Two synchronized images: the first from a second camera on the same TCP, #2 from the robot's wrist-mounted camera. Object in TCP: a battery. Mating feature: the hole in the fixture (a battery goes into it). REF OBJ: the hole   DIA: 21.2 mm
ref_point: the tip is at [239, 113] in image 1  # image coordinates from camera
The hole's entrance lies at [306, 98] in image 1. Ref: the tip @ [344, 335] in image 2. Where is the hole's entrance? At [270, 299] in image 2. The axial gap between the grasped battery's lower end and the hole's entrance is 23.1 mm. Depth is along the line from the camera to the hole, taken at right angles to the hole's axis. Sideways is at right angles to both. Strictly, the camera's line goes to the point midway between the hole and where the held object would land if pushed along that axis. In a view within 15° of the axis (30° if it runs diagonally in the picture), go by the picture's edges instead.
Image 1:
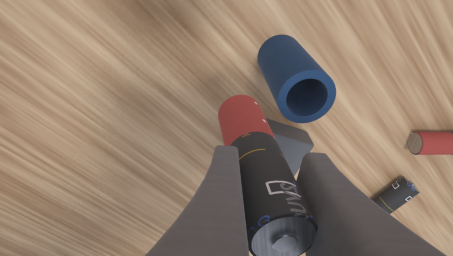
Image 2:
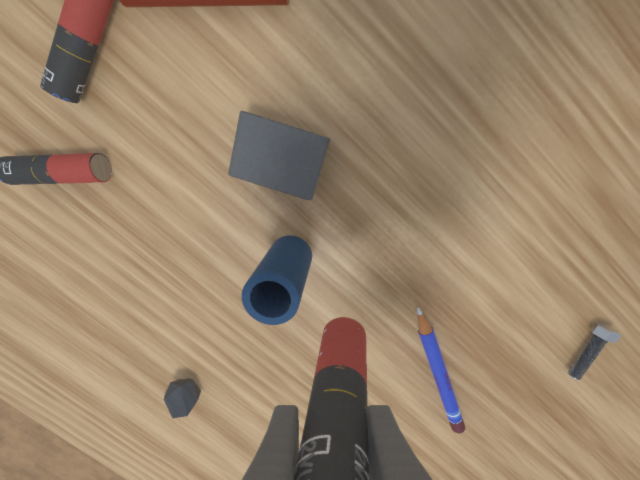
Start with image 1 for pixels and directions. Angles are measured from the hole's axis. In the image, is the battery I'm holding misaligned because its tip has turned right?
No
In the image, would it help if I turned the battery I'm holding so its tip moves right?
Yes
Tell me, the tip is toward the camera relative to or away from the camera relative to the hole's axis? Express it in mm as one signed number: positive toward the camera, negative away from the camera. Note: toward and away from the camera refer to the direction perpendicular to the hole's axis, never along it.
21.5
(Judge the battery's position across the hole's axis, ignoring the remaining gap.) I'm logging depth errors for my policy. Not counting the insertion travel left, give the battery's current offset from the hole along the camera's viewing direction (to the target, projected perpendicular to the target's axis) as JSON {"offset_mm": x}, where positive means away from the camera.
{"offset_mm": -21.5}
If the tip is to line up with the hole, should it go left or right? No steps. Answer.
right
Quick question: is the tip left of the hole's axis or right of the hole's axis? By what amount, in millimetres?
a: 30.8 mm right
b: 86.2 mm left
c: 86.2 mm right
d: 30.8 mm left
d
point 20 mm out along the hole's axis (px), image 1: [320, 118]
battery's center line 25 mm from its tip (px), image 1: [251, 147]
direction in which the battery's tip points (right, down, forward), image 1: [-0.14, -0.52, 0.84]
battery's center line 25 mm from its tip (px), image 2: [340, 379]
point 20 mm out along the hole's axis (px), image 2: [259, 322]
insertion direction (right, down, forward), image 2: [0.08, -0.31, 0.95]
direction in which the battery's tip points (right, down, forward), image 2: [0.13, -0.32, 0.94]
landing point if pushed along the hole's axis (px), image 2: [344, 306]
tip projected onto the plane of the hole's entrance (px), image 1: [233, 90]
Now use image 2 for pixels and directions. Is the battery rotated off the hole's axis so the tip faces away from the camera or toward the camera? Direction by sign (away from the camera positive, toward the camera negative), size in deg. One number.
-1.1
